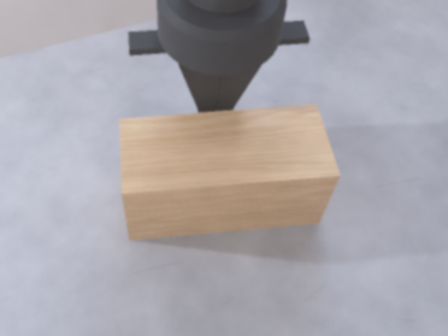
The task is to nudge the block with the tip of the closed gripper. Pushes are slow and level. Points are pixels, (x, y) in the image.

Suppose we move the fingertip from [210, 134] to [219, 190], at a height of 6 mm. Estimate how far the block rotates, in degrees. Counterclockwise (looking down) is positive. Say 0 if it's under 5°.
0
